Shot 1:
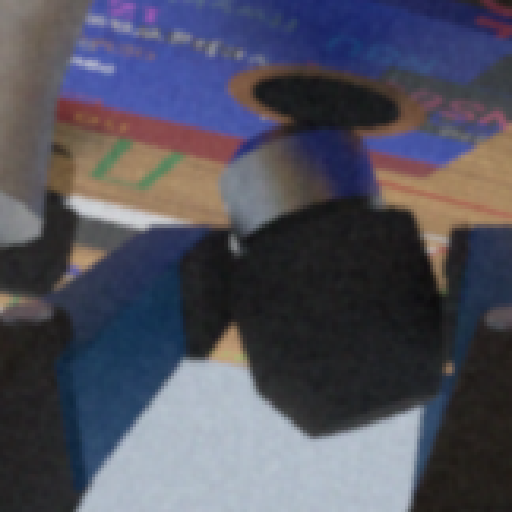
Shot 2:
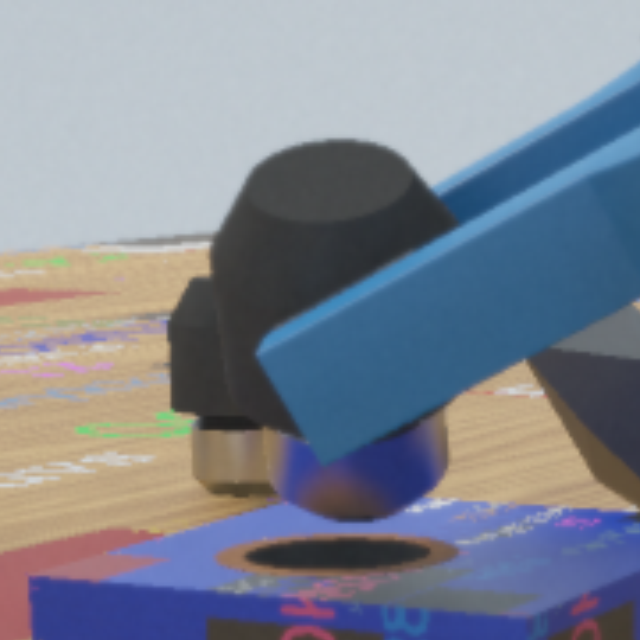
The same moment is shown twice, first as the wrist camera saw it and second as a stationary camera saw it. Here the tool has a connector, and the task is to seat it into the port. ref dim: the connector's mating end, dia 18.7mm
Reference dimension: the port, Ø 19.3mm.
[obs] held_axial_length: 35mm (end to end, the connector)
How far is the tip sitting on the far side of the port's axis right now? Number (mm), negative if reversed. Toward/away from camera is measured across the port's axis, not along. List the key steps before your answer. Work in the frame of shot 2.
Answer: Shot 2: tip at (361, 486), port at (337, 554)
Shot 1: tip at (284, 142), port at (326, 103)
Let g be the gap along the axis, d the offset away from shot 2's camera, and s the offset to the right in shot 2
s ≈ 2.7 mm
In shot 2 it looks 6.9 mm out along the axis: 0.98 g + 0.17 d = 6.9
In shot 1 it looks -4.2 mm across the axis (right is positive): -0.95 d - 0.31 s = -4.2
Solving: g = 6.4 mm, d = 3.5 mm
Answer: 3.5
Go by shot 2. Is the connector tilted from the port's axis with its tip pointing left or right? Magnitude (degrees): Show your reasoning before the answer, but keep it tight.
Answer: Tip at (361, 486)
30 mm back along its center line: (333, 228)
If it were straight, that would be at (351, 188)
The difference has a component of 19.2 px left
At about 10.2 px/mm, that's 19.2 / 10.2 = 1.9 mm
Its tail end leans asin(1.9 / 30) = 4° that way, so its tip points right
Answer: Right, 4°
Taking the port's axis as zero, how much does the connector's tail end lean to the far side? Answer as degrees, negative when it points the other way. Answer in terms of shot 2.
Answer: -26
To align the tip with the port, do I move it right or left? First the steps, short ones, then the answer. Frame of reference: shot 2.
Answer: Tip at (361, 486), port at (337, 554)
Gap along the axis ≈ 6.4 mm
Pushed straight in, it lands at (362, 547)
Its miss has a component of 25.8 px right
Scale that way ≈ 9.68 px/mm
Offset = 25.8 / 9.68 = 2.7 mm
Answer: Left
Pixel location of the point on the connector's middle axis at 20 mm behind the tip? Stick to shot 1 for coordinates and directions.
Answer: (333, 295)
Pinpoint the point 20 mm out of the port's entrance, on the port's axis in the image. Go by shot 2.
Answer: (330, 357)
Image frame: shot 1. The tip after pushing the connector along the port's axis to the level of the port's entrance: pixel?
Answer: (293, 94)
